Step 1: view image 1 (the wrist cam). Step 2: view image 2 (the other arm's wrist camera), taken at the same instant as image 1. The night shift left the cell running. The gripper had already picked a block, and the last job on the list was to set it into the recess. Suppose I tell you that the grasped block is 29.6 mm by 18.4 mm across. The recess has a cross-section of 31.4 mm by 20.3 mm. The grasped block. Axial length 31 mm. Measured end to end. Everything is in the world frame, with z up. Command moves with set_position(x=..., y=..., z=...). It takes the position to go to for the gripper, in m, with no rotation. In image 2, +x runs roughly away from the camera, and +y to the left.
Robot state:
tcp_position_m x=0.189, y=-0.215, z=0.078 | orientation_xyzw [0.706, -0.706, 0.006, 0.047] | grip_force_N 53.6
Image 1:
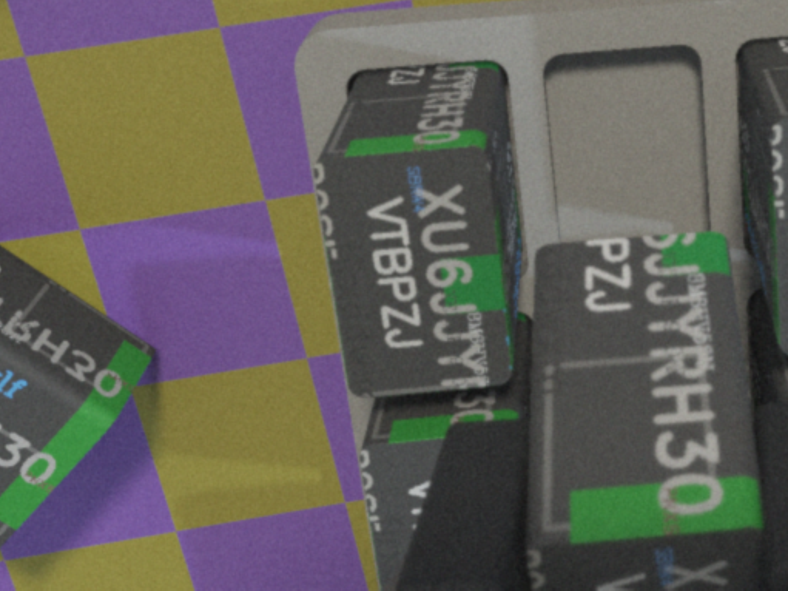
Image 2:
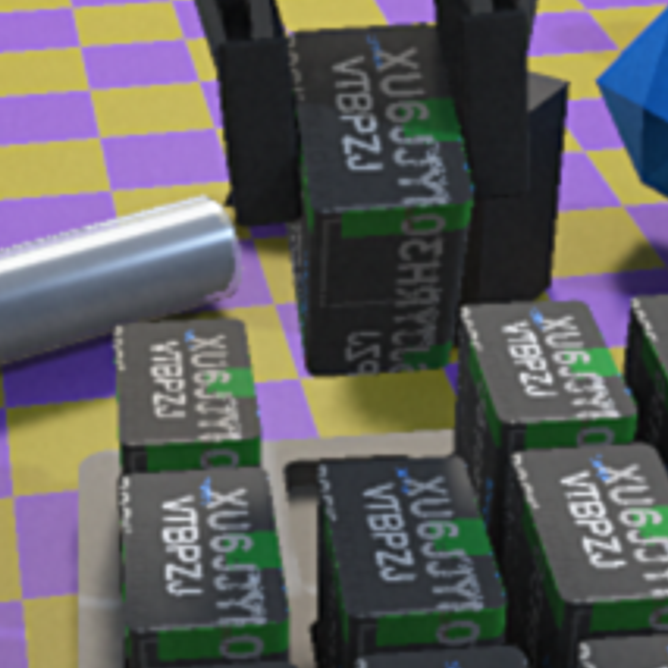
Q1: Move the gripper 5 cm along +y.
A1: set_position(x=0.189, y=-0.165, z=0.078)
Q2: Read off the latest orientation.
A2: [0.706, -0.706, 0.006, 0.047]
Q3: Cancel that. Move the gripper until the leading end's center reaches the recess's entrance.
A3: set_position(x=0.191, y=-0.216, z=0.038)
